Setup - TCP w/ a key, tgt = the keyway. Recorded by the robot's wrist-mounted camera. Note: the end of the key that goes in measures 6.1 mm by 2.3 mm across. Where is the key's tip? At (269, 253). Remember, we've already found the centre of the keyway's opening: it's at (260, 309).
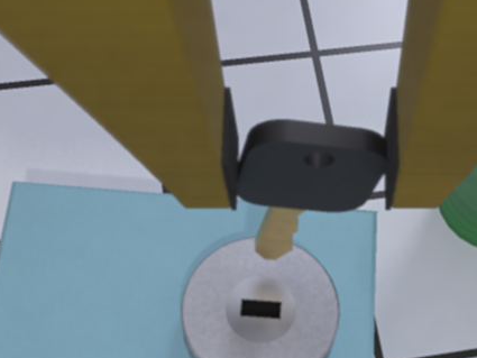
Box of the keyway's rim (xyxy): [239, 298, 281, 319]
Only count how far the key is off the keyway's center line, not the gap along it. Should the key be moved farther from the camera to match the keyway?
No
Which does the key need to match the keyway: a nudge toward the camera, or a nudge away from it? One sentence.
It needs a nudge toward the camera.
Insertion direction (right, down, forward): [-0.08, 0.41, 0.91]
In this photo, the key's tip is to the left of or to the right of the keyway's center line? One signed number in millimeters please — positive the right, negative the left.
0.7
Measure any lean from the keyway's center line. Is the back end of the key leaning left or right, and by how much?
Right, 8.4°
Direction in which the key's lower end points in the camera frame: [-0.23, 0.42, 0.88]
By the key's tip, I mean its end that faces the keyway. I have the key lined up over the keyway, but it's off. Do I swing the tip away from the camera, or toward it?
Away from the camera.
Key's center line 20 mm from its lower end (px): (294, 200)
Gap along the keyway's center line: 7.7 mm
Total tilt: 8.6°
